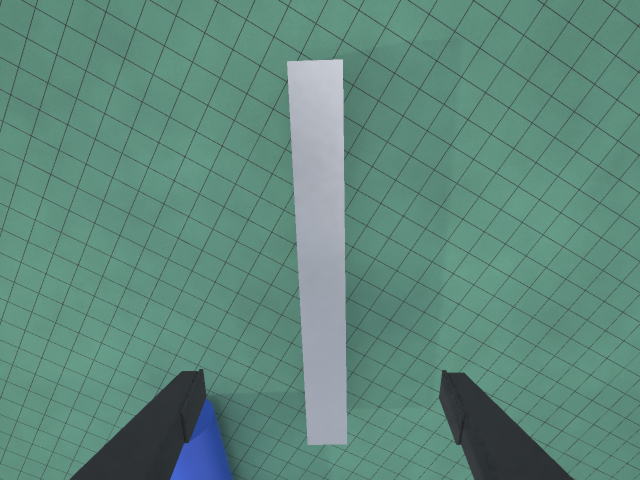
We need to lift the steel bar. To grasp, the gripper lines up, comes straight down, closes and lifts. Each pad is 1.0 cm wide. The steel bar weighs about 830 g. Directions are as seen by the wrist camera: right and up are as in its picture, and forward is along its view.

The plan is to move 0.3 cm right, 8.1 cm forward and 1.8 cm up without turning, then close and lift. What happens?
It's held firmly, and lifts cleanly.

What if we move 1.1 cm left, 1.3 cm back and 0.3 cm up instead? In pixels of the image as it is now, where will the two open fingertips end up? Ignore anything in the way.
(150, 388) and (413, 390)

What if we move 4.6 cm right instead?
(360, 382) and (596, 383)

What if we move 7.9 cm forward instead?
(250, 326) and (393, 327)

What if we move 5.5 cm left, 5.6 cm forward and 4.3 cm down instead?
(115, 436) and (275, 437)
